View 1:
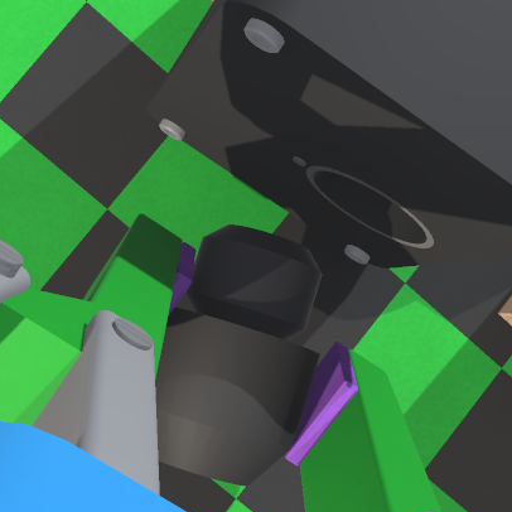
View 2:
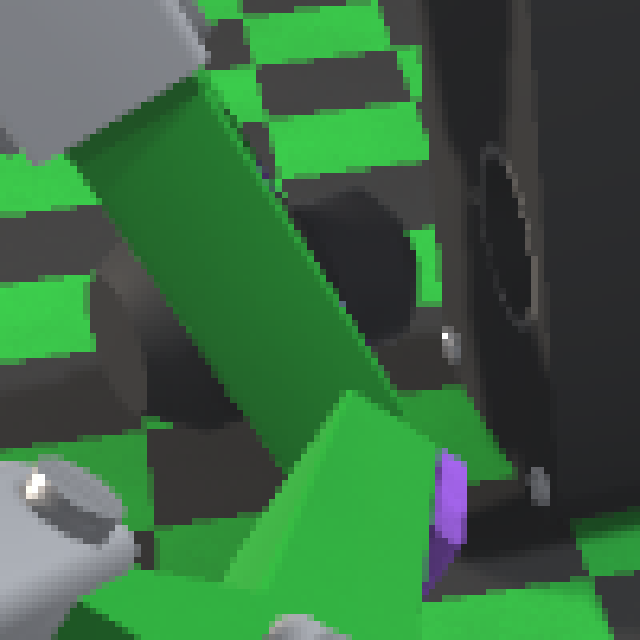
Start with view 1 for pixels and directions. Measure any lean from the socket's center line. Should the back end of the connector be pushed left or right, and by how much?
Left, 14°

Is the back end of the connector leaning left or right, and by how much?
Right, 14°

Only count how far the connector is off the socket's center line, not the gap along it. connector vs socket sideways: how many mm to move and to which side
10.3 mm, right

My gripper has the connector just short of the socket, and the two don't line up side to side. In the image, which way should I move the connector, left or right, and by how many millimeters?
Right, 10.3 mm

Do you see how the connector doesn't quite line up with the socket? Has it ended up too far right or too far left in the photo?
It's ended up too far left.

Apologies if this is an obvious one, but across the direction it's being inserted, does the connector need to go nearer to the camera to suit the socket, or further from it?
nearer

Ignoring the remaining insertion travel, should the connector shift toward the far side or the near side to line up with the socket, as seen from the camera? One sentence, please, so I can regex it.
It should shift toward the near side.

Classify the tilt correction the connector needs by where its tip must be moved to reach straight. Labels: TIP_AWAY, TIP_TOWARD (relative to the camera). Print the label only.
TIP_AWAY
